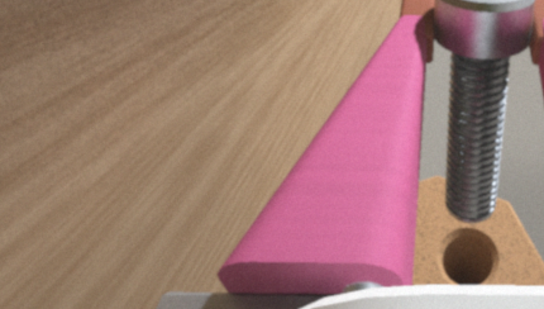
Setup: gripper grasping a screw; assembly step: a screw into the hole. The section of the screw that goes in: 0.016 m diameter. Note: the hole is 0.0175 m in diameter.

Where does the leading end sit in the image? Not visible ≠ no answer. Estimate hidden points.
(470, 203)
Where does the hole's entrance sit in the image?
(467, 256)
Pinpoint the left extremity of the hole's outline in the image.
(442, 253)
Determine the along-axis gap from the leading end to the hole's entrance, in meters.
0.029
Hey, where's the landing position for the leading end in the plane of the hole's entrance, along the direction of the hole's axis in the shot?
(465, 258)
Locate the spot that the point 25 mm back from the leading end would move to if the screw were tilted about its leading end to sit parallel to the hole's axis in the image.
(474, 146)
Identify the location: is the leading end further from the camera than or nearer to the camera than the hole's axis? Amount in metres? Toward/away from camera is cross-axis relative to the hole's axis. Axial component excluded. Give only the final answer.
0.001 m nearer
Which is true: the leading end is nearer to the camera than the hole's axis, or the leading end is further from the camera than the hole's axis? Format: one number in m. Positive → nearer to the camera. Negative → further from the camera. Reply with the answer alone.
0.001
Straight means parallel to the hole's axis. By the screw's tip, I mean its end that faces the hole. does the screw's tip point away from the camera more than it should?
no
